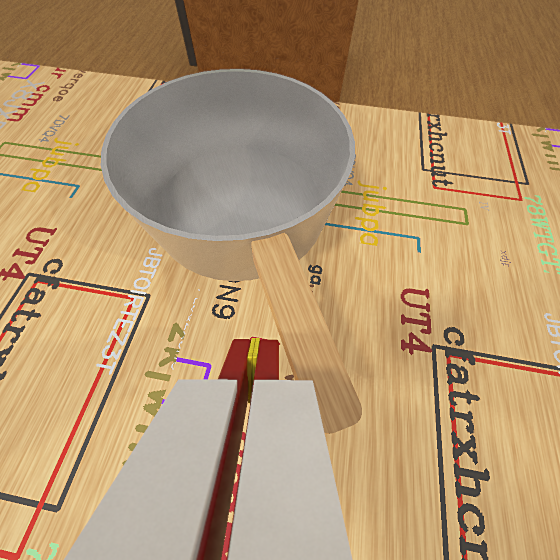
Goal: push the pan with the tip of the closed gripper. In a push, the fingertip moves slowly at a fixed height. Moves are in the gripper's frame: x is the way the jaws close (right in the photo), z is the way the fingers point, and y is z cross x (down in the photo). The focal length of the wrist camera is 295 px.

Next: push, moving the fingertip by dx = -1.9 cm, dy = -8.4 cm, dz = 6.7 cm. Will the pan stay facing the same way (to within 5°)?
Yes.
